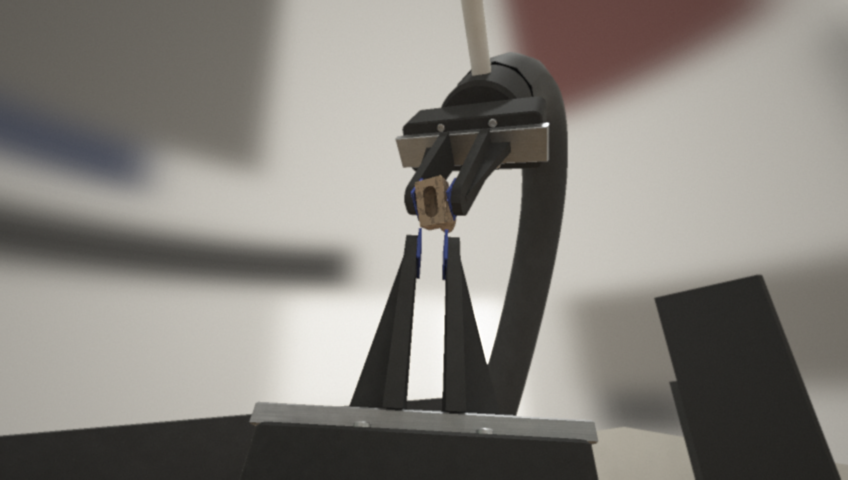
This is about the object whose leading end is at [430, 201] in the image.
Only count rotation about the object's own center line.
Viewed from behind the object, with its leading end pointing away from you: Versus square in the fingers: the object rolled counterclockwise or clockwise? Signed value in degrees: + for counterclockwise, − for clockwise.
-13

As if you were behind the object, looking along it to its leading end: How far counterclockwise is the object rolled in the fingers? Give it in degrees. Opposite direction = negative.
-13
